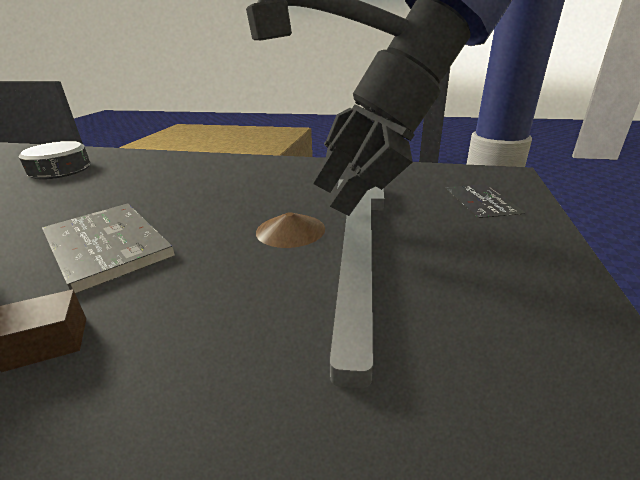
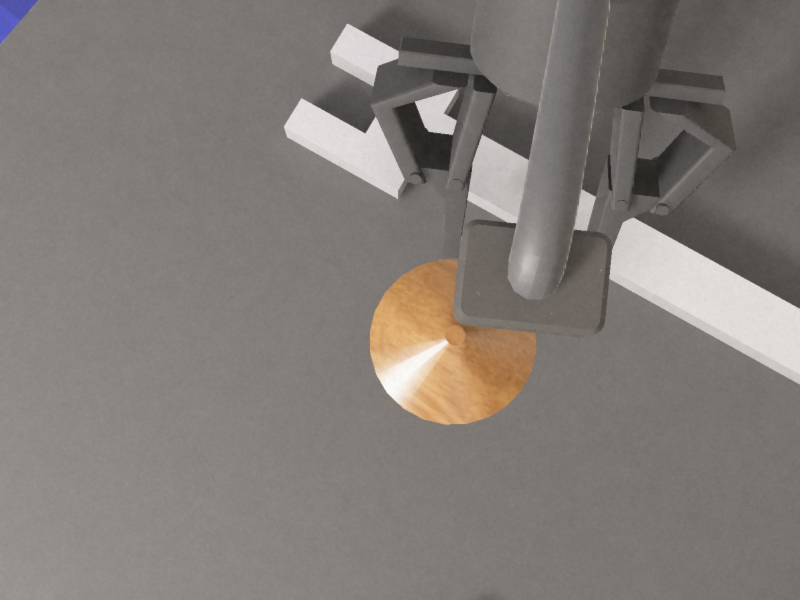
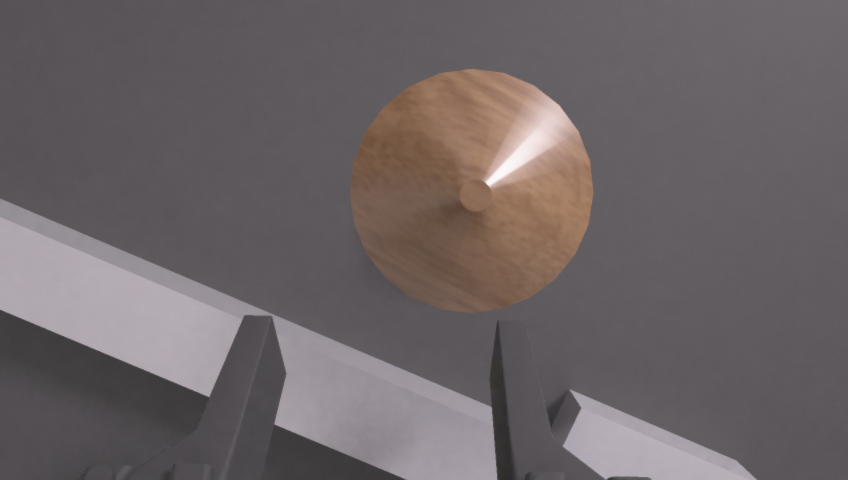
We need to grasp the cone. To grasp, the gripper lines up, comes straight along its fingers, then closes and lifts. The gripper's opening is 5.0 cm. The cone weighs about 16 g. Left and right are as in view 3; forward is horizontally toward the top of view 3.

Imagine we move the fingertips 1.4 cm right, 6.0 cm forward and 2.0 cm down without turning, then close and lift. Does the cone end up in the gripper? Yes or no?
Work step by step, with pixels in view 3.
Open fingertips: (346, 97) and (541, 100)
Their height above the table: 1.9 cm
Way in: clear.
Between the pads: nothing. They close 0.2 cm to the side of it.
Answer: No

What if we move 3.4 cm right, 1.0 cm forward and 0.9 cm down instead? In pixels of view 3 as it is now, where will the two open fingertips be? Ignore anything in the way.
(425, 296) and (628, 300)
